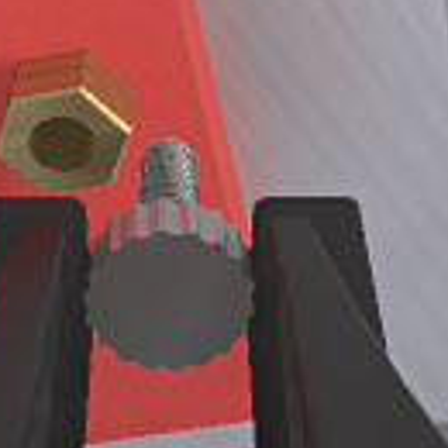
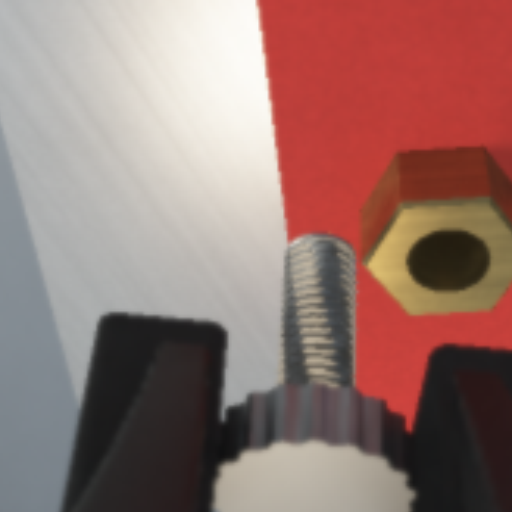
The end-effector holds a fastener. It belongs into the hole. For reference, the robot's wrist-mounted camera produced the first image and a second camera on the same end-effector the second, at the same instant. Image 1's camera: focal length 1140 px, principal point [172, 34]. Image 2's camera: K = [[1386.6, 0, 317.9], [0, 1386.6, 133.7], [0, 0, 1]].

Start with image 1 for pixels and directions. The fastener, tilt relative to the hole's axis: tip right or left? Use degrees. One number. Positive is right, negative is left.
0

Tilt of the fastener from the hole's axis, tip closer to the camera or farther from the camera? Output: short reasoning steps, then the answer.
If it were straight, the fastener would be seen about 39° from end-on
It's seen about 31° from end-on
Its back end leans 39 - 31 = 8° closer to the camera, so its tip points farther from the camera
Answer: farther

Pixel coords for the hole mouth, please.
[62, 144]

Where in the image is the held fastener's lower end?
[169, 162]

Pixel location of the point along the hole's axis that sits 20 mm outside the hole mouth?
[43, 286]

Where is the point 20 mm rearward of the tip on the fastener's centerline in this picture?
[169, 284]

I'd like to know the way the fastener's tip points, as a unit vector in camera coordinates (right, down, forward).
[0.00, -0.41, 0.91]

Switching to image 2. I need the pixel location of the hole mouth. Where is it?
[448, 261]

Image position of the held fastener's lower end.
[320, 255]

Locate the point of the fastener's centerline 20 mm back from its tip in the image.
[312, 468]

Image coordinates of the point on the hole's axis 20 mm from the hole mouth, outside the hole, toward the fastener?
[467, 447]

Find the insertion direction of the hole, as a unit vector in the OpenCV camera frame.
[0.01, -0.59, 0.81]

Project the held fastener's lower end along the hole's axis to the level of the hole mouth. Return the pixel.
[320, 240]

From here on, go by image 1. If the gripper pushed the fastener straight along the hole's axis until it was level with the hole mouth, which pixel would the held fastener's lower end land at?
[169, 151]
